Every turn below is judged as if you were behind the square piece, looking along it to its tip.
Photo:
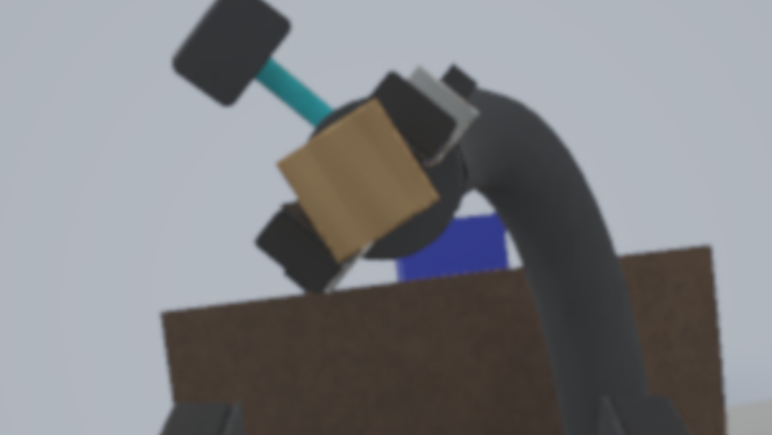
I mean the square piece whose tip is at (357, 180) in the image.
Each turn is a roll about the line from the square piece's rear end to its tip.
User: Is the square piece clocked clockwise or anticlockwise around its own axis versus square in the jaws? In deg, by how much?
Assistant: 18° anticlockwise
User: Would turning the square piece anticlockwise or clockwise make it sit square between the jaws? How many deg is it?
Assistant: 18° clockwise
